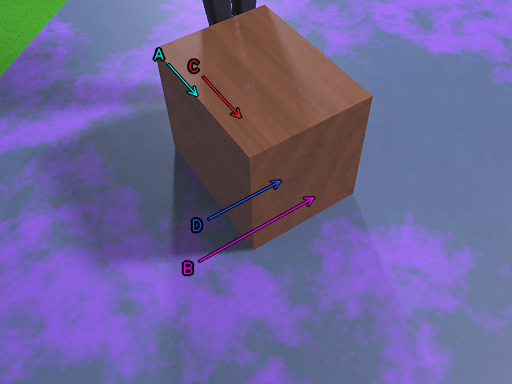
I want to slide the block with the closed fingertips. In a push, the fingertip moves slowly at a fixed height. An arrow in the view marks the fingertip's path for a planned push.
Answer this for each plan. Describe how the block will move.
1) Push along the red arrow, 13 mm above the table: It slides along with almost no turn.
